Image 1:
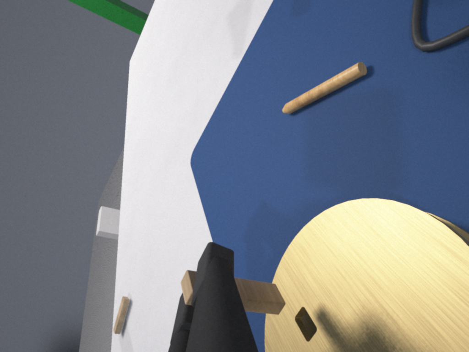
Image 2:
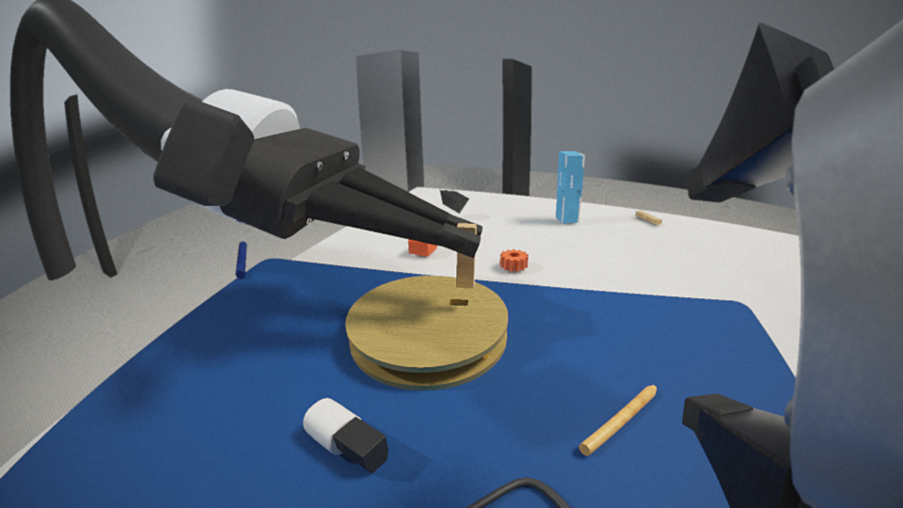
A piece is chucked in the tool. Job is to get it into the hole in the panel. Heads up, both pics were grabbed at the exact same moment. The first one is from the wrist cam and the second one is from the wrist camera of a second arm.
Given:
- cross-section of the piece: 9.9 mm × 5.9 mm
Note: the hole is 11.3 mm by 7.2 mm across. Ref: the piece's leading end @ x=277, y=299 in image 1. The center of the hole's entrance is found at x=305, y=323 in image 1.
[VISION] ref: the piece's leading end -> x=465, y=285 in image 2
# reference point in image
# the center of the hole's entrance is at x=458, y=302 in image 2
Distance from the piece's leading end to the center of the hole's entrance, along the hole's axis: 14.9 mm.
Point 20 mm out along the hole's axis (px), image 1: x=263, y=319
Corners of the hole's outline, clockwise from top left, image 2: x=450, y=298, x=468, y=299, x=467, y=306, x=448, y=305
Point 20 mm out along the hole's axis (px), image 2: x=458, y=272
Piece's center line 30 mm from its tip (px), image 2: x=466, y=235
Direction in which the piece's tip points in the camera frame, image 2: [-0.01, 0.92, 0.40]
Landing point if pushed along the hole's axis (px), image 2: x=465, y=308
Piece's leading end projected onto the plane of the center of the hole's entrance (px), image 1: x=307, y=302
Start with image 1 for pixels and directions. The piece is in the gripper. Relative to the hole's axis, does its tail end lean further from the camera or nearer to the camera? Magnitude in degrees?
Further, 2°
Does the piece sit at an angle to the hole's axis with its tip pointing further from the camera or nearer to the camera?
Nearer
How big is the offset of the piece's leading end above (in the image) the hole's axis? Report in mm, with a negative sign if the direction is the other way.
7
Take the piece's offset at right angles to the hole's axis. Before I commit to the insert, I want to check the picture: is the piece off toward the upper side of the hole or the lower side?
It's off toward the upper side in the picture.
